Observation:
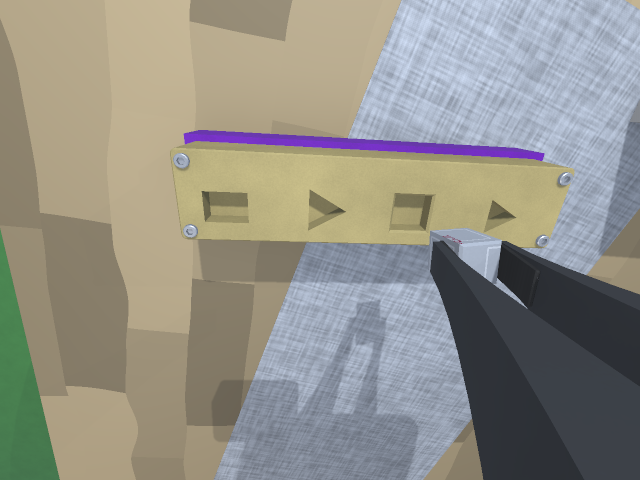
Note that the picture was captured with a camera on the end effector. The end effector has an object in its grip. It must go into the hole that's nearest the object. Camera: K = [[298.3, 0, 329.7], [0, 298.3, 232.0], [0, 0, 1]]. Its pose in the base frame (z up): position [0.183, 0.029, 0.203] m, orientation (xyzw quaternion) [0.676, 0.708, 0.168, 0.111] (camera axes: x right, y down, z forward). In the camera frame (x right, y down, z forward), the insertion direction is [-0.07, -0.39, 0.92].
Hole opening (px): (411, 214)
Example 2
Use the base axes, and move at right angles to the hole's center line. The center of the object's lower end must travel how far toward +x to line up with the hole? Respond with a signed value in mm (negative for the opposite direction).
-2
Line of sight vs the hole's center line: 27 degrees
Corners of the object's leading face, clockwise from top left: (430, 232), (463, 229), (460, 263), (428, 266)
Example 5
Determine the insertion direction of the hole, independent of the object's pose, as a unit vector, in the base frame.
[0.00, 0.00, -1.00]
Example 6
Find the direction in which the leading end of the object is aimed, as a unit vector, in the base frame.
[0.15, -0.13, -0.98]
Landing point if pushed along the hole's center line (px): (416, 218)
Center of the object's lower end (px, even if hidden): (445, 248)
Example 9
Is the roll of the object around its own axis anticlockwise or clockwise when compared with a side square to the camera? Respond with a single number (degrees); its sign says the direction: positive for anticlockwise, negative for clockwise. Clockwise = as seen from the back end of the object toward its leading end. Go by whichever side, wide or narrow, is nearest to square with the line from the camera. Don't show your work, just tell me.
+29
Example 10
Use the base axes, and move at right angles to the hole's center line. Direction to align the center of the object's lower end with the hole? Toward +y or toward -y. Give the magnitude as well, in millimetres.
3 mm -y
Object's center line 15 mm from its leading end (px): (468, 259)
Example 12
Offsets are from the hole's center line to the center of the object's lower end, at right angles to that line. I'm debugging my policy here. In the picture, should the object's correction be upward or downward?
Upward
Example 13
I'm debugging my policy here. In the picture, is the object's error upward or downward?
Downward
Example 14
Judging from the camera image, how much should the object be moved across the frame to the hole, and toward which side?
3 mm toward the left
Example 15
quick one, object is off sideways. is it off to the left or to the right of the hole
to the right
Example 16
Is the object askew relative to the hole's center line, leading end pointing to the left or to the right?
Left
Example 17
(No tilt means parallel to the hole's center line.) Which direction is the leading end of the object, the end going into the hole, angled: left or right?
left
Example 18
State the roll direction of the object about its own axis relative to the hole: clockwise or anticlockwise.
Anticlockwise
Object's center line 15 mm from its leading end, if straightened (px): (463, 265)
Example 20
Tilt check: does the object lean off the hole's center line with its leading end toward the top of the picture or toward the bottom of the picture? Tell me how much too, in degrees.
8 degrees down
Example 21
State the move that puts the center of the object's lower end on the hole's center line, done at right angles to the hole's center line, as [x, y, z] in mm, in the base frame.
[-2.1, -3.1, 0.0]
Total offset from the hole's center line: 4 mm
